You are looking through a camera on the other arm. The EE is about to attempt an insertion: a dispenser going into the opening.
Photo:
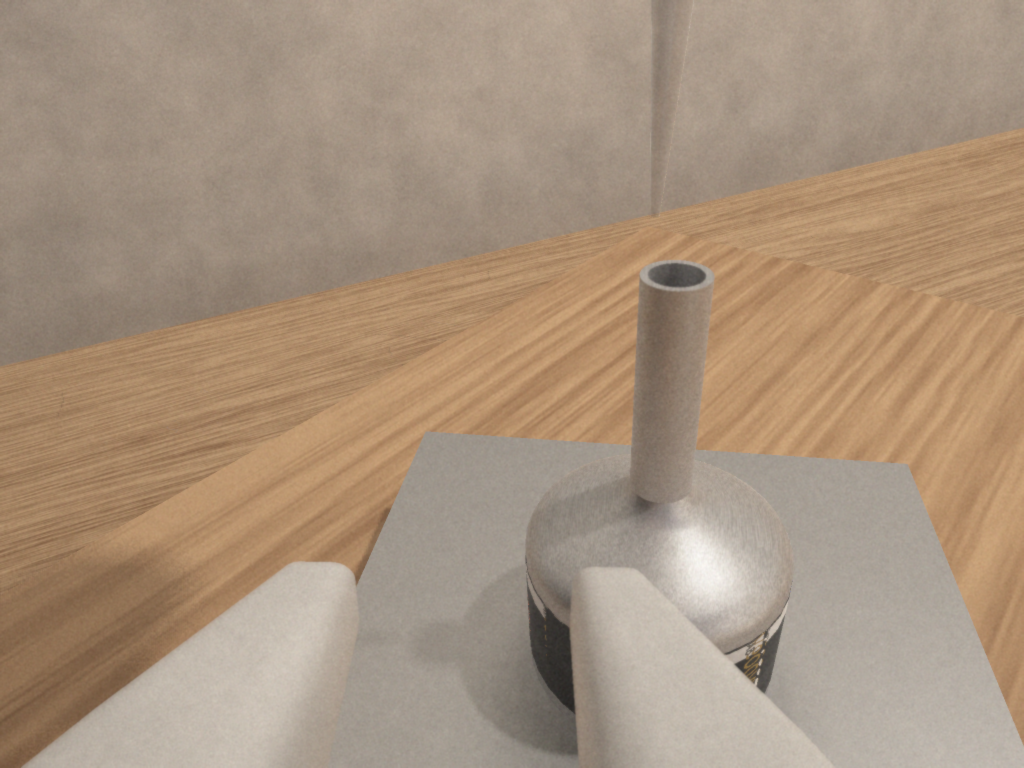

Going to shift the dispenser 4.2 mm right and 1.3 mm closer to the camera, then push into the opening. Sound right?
No. Tilt the dispenser's top 4 deg farther from the camera, pivoting on its tip. Then make that move, and guide it straight in.
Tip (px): (655,215)
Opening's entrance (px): (676,274)
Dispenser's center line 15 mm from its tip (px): (662,122)
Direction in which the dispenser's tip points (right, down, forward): [0.04, 0.80, 0.60]
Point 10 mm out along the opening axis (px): (681,217)
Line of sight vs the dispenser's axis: 66 deg
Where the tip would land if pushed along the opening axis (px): (651,270)
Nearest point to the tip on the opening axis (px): (681,219)
